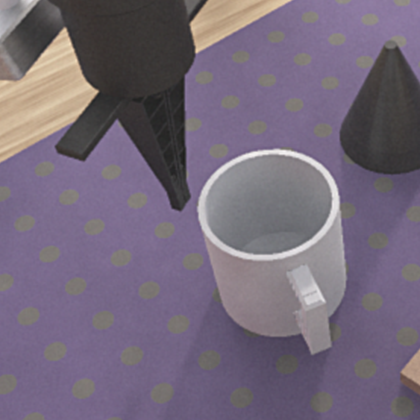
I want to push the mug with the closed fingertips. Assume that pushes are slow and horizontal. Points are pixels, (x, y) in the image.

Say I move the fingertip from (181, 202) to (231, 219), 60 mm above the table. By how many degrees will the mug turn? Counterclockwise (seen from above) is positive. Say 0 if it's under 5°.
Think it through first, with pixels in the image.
In the image, it goes mostly right.
The center of mass is at (280, 257). Projected to the push's height, it's at (276, 231).
The push's line passes through the center of mass.
Pushing right, through the center of mass, slides it with almost no turn.
Answer: 0
